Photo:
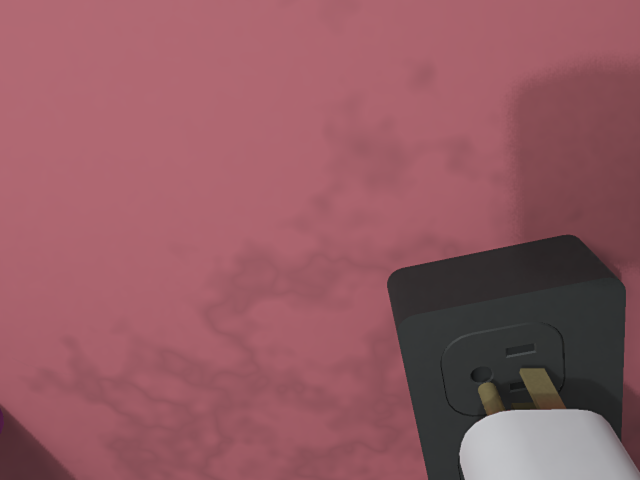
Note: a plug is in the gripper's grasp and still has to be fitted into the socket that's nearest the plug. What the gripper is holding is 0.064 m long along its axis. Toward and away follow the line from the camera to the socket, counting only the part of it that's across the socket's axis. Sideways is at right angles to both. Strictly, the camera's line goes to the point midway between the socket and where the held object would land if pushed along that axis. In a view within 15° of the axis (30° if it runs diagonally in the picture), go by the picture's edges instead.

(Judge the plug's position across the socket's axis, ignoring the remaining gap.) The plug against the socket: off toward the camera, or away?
away
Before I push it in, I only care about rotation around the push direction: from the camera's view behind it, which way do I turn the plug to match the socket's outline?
Counterclockwise
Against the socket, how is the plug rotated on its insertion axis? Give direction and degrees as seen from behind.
Clockwise 14°
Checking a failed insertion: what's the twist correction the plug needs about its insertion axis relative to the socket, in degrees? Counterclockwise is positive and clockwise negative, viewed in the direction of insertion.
14°
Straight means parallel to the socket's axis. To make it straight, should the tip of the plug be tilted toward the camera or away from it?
The tip should be tilted 3° away from the camera.
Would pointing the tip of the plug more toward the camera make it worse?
Yes
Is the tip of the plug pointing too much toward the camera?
Yes
